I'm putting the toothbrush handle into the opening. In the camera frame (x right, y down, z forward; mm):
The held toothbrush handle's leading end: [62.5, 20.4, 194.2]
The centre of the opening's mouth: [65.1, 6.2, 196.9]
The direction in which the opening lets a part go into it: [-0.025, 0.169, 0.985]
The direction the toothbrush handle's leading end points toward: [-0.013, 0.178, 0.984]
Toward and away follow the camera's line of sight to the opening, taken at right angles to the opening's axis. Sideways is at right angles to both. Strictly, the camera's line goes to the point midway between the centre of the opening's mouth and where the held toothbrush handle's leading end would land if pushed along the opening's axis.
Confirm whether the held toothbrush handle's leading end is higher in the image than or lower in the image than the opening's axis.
lower

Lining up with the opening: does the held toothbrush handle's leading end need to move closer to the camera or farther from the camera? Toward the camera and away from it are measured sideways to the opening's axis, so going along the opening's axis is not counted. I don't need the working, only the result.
farther

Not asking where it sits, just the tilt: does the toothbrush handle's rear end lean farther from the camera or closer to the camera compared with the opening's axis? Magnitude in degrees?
closer, 0.5 degrees

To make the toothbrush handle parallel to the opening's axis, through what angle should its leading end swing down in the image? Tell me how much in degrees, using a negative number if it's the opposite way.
-0.7
